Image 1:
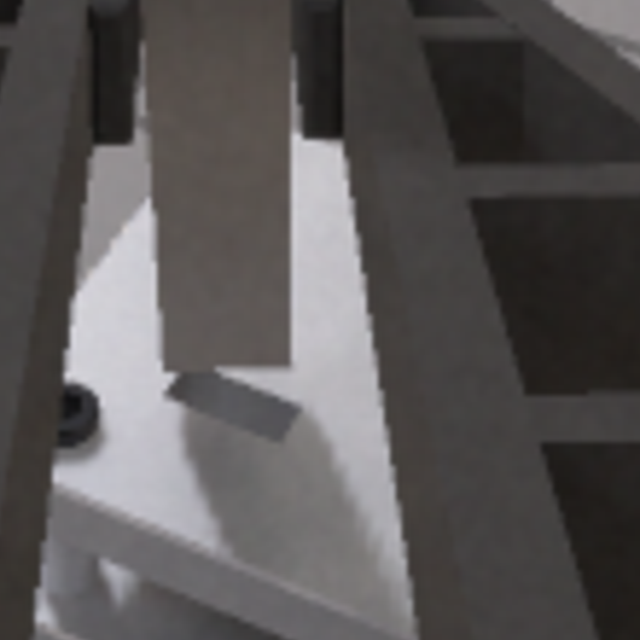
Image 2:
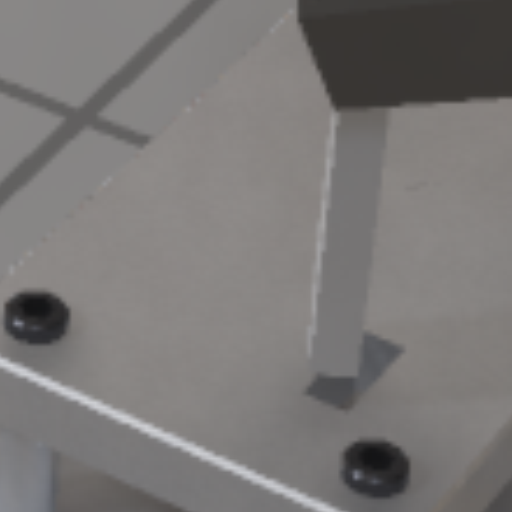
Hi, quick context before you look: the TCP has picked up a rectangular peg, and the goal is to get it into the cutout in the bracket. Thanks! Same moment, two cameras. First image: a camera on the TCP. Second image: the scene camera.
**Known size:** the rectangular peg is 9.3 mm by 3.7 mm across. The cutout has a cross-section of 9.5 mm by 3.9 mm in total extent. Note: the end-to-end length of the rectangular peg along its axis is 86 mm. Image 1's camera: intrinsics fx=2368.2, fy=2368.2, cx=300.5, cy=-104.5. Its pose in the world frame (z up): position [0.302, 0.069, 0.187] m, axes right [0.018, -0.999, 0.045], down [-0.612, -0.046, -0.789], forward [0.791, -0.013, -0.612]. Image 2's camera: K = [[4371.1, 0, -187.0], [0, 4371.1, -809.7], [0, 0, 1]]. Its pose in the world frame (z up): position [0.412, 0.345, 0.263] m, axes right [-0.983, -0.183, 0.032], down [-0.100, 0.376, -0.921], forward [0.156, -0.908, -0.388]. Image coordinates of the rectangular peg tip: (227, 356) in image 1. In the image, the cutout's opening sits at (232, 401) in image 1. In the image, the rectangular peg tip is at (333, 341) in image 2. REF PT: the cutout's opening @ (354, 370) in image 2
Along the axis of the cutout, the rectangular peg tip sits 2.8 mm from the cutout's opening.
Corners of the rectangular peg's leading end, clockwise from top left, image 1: (171, 345), (282, 342), (283, 367), (171, 371)
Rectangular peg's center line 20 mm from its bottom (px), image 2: (358, 127)
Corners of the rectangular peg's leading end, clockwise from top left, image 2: (319, 304), (350, 308), (348, 378), (316, 374)
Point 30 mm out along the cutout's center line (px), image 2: (387, 36)
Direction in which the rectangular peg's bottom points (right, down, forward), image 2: [-0.04, 0.90, 0.43]
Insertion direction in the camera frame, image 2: [-0.03, 0.92, 0.39]
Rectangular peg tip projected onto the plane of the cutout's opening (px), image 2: (331, 371)
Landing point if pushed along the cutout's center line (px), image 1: (226, 382)
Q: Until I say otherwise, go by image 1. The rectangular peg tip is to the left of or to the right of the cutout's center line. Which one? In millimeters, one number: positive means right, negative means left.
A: -0.5
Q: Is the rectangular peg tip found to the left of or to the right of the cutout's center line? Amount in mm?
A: Left, 0.5 mm
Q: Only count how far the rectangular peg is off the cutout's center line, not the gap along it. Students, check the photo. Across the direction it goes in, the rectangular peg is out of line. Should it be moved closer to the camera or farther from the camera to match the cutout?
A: Closer
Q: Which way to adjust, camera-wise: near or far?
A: Near.
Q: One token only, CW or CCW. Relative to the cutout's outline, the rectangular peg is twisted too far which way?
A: CCW
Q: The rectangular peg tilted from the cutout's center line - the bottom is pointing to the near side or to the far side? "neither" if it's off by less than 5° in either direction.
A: neither
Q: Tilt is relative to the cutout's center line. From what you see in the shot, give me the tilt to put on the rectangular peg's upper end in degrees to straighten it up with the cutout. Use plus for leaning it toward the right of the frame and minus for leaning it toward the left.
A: 3°
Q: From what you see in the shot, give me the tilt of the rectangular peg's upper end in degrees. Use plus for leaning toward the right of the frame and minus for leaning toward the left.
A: -3°
